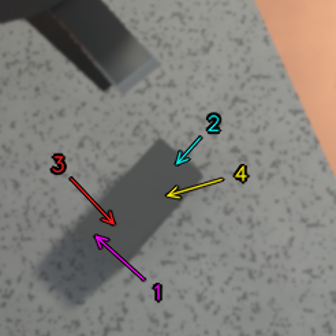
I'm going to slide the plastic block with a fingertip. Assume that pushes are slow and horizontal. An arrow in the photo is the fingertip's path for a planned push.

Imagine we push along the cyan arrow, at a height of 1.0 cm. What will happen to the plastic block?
It slides along with almost no turn.
